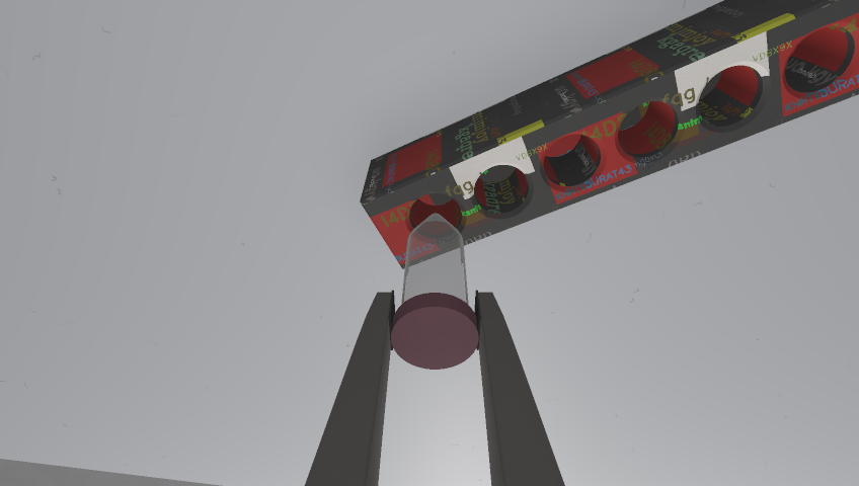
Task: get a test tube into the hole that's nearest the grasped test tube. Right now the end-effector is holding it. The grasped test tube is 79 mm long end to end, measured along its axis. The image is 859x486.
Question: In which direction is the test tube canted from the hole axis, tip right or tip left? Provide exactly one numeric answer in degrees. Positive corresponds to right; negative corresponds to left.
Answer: 0
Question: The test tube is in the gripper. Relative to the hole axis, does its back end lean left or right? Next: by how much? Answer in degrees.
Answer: 0°
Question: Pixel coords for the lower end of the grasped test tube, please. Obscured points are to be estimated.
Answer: (435, 218)
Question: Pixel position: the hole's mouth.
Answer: (435, 218)
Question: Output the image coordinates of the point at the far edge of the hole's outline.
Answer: (435, 240)
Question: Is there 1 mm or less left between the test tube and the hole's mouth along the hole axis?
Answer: Yes
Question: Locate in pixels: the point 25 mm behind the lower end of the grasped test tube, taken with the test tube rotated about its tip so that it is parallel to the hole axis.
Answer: (435, 248)
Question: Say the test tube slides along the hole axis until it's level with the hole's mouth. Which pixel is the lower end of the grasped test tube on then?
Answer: (435, 218)
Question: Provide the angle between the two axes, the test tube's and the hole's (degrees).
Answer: 0
